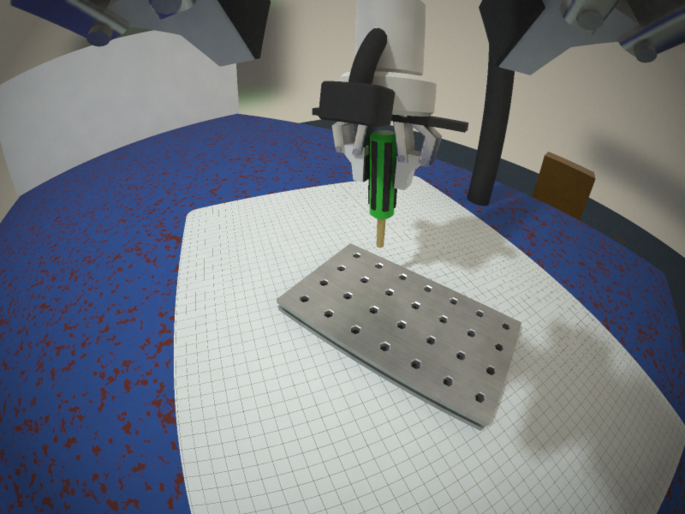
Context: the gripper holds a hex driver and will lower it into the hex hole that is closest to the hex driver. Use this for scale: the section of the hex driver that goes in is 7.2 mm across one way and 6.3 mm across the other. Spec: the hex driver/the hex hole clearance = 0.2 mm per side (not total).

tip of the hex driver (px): (380, 246)
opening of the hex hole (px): (379, 265)
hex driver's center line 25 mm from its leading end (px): (381, 222)
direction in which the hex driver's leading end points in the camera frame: [0.04, 0.78, 0.63]
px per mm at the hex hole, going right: 1.0
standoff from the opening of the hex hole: 25.1 mm
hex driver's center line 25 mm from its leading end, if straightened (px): (382, 222)
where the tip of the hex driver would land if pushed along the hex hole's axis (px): (377, 267)
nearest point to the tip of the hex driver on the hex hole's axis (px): (381, 244)

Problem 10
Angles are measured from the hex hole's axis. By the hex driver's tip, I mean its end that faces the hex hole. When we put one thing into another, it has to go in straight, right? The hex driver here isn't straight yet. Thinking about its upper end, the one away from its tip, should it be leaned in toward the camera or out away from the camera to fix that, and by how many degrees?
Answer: Out away from the camera, 2 degrees.

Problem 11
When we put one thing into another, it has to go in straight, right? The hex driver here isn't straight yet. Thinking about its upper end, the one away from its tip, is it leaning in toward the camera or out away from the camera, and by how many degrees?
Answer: In toward the camera, 2 degrees.

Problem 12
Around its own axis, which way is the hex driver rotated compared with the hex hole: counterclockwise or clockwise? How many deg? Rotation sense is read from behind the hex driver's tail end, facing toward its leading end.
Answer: Unclear from this view: somewhere between 33° clockwise and 17° counterclockwise. I'd look again from closer, or from another side.

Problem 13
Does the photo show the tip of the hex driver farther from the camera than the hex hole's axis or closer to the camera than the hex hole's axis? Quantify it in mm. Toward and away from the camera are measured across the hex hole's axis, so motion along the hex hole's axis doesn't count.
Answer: 2.9 mm closer

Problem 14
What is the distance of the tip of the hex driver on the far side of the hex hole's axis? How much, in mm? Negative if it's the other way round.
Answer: -2.9

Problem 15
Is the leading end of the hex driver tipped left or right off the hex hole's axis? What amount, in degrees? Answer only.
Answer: 3° right
